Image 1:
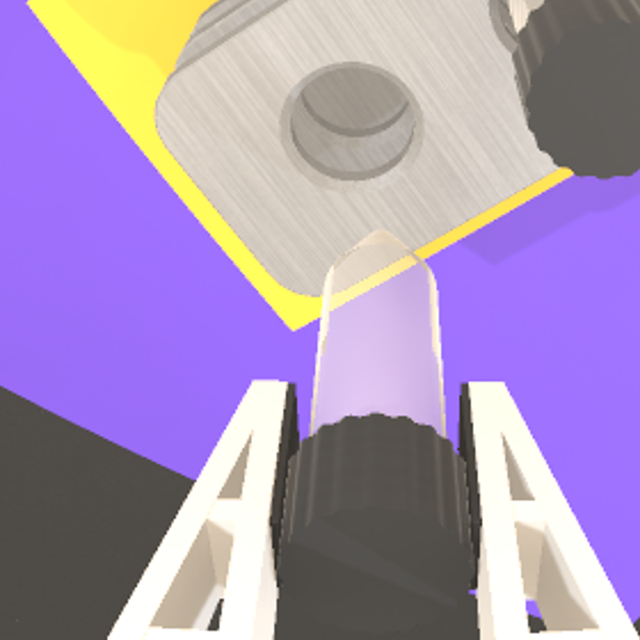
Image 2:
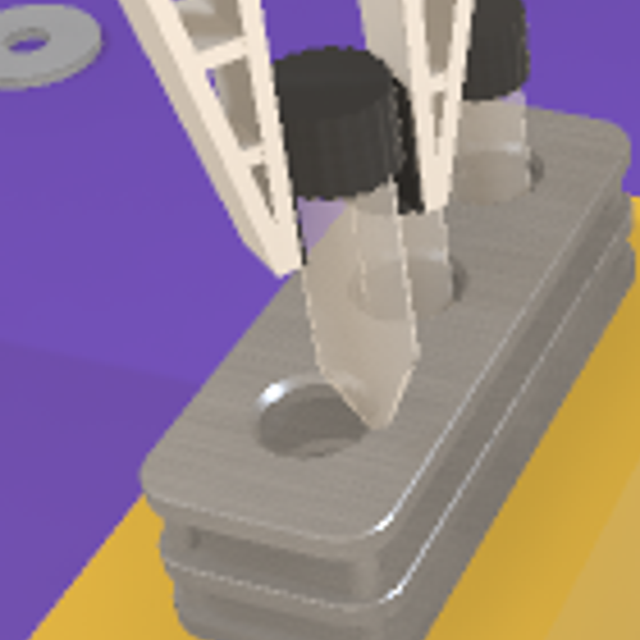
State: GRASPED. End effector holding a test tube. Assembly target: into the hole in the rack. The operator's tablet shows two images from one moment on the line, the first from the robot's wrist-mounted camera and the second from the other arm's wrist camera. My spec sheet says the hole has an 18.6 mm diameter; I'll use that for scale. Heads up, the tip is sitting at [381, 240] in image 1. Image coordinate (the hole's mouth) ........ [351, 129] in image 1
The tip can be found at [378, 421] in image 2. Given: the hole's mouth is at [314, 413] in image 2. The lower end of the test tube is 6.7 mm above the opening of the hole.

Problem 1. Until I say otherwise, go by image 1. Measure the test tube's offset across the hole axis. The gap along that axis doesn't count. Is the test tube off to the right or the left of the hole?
It's off to the right.
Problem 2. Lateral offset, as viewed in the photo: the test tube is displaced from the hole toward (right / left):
Right
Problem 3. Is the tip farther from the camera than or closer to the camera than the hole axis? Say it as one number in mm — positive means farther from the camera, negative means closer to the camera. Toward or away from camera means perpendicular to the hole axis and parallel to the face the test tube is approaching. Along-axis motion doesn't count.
15
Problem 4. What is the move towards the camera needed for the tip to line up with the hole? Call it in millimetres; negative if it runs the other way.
15
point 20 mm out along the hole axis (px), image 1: [346, 193]
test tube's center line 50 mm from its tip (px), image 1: [377, 470]
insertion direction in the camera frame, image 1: [-0.02, -0.38, 0.93]
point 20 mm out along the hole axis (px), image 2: [296, 322]
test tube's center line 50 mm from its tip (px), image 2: [338, 170]
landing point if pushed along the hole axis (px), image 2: [383, 450]
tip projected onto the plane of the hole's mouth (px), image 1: [381, 218]
